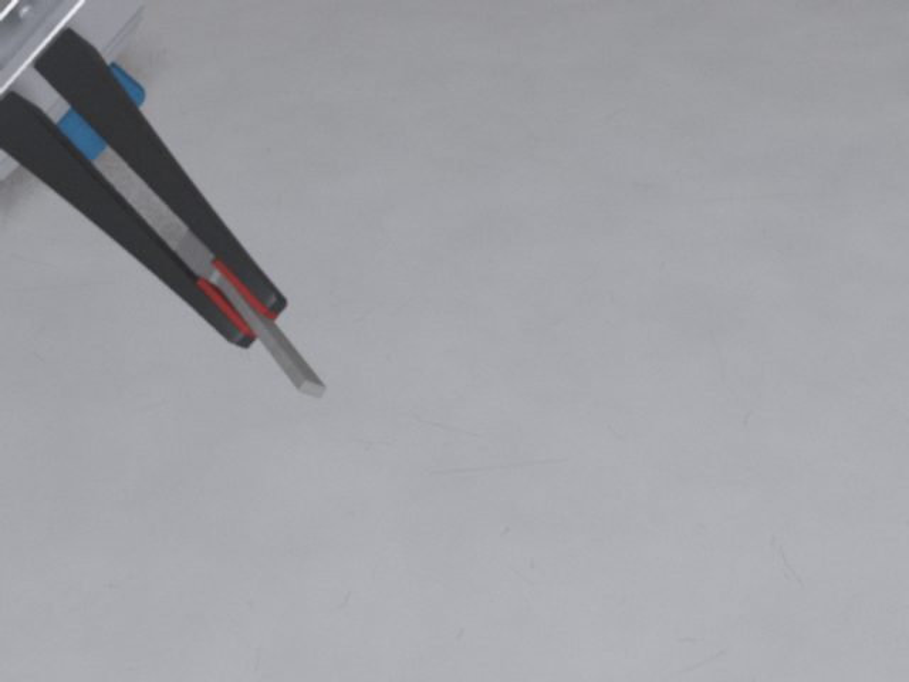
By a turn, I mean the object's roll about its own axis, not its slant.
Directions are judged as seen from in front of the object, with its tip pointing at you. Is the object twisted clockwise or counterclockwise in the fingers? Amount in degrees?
12° counterclockwise
